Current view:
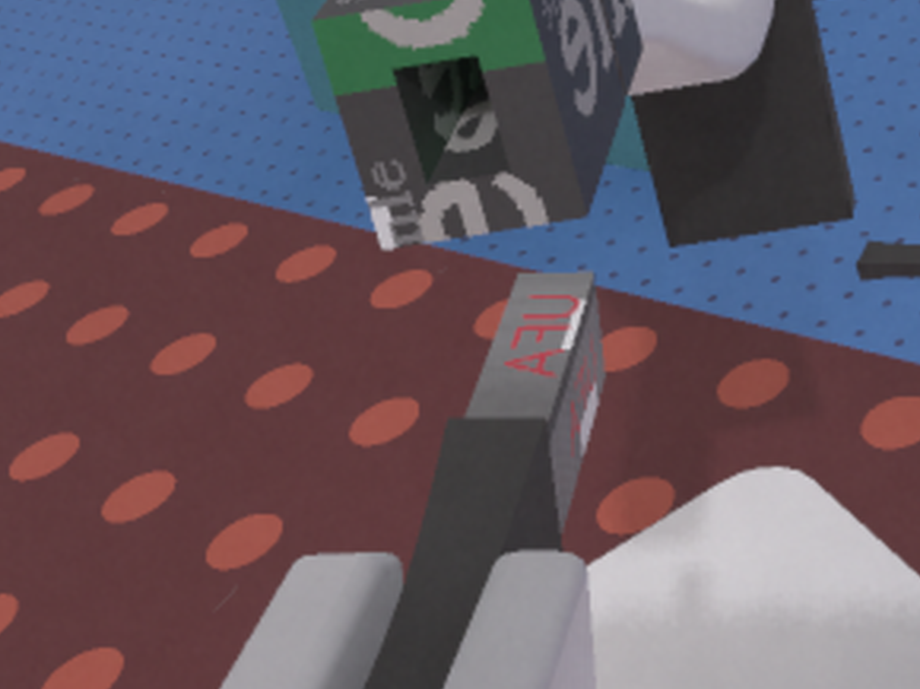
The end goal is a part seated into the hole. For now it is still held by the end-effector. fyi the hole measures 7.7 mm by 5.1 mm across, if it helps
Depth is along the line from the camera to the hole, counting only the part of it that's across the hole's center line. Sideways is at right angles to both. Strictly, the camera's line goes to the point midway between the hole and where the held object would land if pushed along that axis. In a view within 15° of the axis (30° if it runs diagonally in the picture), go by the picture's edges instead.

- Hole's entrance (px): (451, 121)
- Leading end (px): (563, 321)
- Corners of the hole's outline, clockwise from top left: (391, 69), (477, 54), (510, 171), (426, 185)
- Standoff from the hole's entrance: 8.4 mm
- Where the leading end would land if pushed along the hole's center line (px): (589, 240)
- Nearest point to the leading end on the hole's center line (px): (413, 194)
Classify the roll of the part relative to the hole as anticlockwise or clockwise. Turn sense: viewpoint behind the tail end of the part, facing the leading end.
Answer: Clockwise
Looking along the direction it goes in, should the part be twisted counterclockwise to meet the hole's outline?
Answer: Yes.
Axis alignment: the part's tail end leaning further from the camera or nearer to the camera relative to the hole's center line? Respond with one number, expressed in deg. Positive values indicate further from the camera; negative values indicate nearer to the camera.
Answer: +3
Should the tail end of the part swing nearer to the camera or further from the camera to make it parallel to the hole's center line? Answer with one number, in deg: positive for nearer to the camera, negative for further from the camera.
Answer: +3
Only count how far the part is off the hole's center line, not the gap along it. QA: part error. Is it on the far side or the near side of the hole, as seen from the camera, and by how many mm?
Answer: Far side, 4.2 mm
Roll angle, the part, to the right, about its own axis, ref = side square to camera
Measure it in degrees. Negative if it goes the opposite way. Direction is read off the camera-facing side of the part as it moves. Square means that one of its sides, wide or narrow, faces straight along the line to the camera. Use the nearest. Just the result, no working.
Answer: -20
